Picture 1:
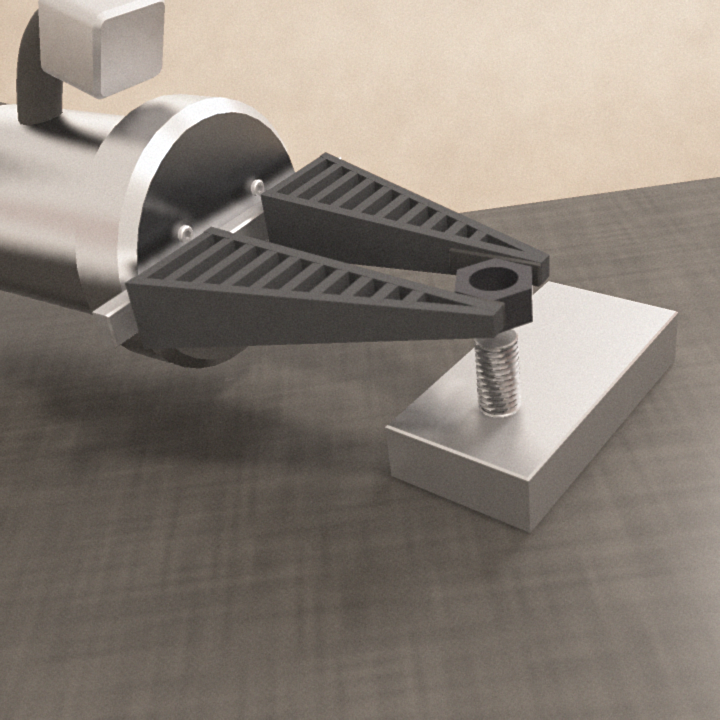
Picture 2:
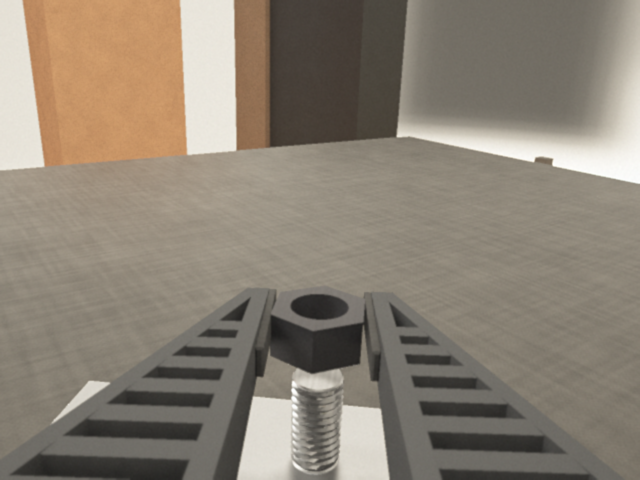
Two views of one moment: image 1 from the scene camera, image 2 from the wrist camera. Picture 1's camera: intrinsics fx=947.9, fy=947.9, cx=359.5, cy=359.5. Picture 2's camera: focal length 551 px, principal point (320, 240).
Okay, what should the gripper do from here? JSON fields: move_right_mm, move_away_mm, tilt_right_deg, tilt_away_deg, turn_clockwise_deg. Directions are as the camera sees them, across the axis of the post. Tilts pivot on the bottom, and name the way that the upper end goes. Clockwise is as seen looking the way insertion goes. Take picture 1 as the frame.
{"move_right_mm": -0.2, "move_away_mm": -0.2, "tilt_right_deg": 0, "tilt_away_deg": 0, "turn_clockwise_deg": 0}
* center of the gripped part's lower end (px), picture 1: (495, 312)
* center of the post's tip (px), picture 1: (495, 336)
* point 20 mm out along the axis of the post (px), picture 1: (492, 269)
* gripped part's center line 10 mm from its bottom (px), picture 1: (493, 279)
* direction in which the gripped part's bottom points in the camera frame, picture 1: [0.13, 0.83, 0.55]
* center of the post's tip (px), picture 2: (318, 375)
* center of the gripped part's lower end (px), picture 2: (317, 347)
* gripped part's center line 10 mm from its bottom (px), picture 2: (319, 307)
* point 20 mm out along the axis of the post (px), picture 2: (321, 294)
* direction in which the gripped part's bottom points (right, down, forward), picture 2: [-0.04, 0.94, 0.33]
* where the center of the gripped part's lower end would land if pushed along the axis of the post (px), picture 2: (316, 375)
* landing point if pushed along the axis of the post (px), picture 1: (496, 335)
